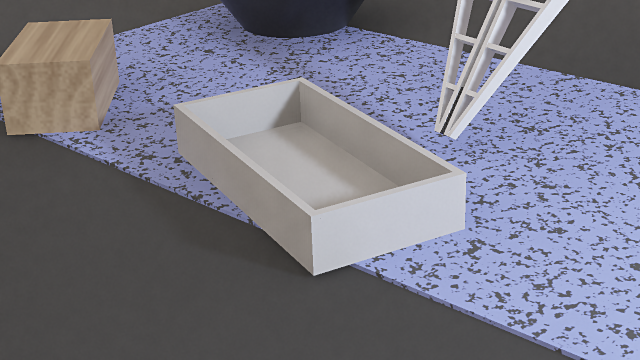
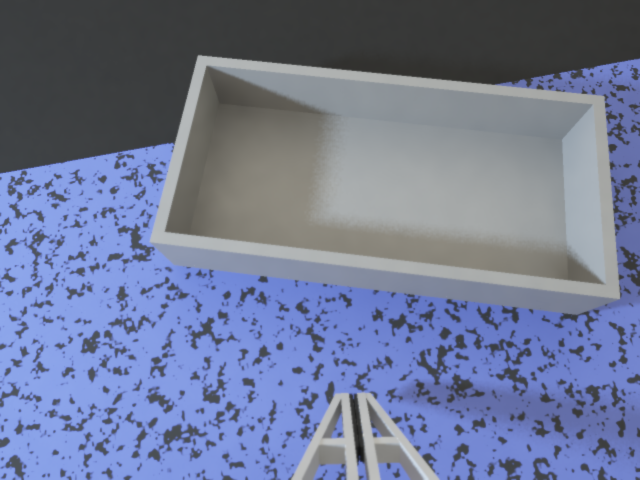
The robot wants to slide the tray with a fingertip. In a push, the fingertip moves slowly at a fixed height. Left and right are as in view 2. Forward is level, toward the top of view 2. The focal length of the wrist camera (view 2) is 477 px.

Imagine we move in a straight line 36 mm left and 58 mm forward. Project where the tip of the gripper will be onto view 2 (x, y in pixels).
(249, 229)

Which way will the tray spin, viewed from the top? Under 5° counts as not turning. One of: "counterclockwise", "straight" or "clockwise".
clockwise
